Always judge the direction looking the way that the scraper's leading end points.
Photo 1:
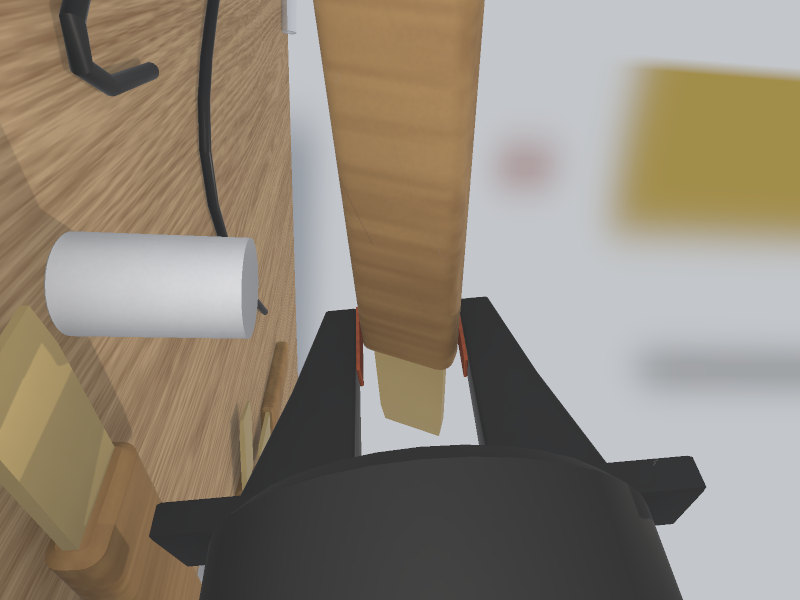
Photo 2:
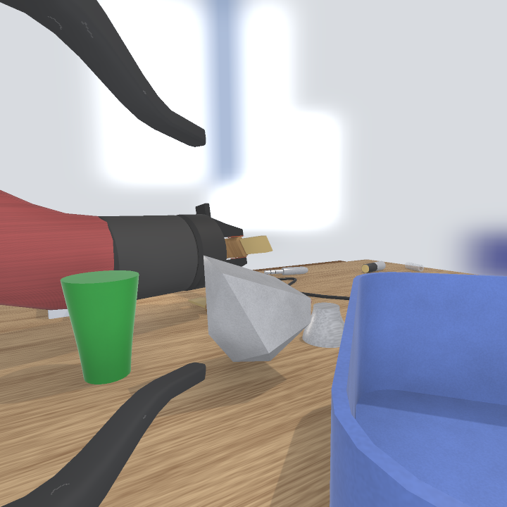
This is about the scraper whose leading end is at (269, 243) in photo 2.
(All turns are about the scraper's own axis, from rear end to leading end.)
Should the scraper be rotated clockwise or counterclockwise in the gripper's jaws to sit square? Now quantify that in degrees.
Counterclockwise, 25°
